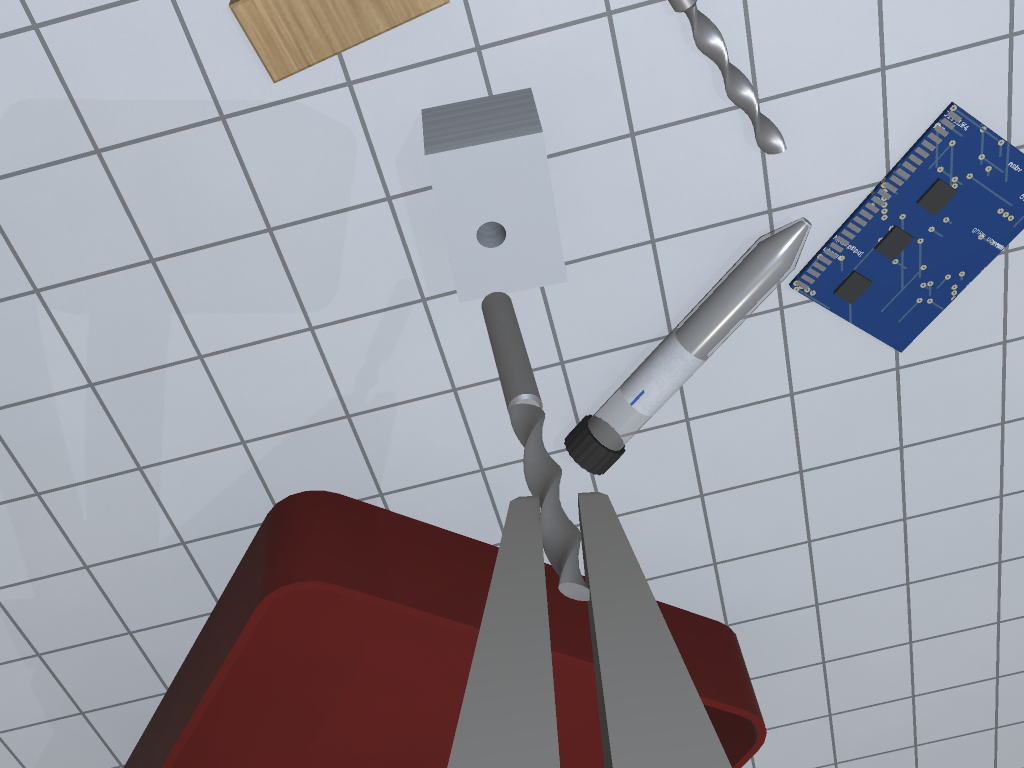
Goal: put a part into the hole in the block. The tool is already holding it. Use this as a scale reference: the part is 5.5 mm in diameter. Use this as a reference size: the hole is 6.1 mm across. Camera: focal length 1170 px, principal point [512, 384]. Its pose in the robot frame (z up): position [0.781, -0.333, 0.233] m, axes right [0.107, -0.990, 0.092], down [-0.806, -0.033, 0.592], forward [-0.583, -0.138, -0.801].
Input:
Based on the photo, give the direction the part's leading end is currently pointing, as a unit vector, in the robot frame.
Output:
[-0.03, 0.06, -1.00]

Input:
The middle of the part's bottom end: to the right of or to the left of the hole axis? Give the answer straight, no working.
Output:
Left

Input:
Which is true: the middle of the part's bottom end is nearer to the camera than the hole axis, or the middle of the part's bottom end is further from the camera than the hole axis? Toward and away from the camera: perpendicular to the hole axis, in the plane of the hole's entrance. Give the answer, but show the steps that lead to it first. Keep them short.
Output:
Leading end at [496, 303], hole at [491, 234]
Gap along the axis ≈ 35.5 mm
Pushed straight in, it lands at [482, 209]
Its miss has a component of 26.6 px nearer to the camera
Scale that way ≈ 4.35 px/mm
Offset = 26.6 / 4.35 = 6.1 mm
Final answer: Nearer

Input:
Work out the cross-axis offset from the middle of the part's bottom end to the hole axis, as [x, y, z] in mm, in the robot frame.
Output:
[-5.7, -2.4, 0.0]

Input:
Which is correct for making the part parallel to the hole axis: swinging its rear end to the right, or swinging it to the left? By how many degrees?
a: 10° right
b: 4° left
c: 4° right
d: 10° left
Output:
b

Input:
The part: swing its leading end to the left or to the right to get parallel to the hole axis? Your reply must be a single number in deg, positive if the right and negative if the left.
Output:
+4

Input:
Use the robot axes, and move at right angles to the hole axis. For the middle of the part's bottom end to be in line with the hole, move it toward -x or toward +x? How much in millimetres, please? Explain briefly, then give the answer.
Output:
Move to the right ≈ 1.1 mm, along [0.23, -0.97, 0.00]
Move further from the camera ≈ 6.1 mm, along [-0.97, -0.23, 0.00]
x: 1.1 × 0.23 + 6.1 × -0.97 = -5.7 mm
Final answer: 5.7 mm -x

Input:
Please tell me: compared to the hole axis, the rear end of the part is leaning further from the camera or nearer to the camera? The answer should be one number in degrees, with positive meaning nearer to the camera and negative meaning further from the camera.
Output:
+1
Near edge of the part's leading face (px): [494, 293]
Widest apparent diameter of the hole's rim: 30 px
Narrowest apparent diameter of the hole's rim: 26 px
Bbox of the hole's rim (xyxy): [476, 221, 506, 247]
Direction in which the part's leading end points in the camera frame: [-0.15, -0.56, 0.81]
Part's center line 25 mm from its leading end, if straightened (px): [508, 387]
